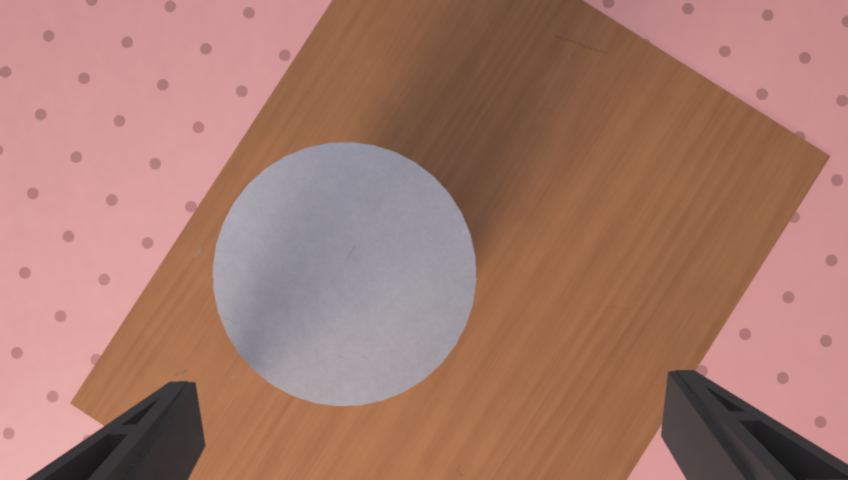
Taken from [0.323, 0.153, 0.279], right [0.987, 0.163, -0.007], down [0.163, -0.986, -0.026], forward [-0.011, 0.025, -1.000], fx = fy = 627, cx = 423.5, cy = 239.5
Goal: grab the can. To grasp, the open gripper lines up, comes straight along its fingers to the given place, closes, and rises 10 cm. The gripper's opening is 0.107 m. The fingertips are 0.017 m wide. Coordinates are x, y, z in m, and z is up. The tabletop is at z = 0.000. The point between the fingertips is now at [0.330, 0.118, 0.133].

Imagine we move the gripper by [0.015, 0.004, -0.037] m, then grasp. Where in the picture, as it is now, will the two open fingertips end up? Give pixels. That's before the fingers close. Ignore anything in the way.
[301, 378] and [670, 370]

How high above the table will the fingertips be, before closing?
0.096 m

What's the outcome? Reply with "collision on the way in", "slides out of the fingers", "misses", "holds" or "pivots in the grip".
collision on the way in
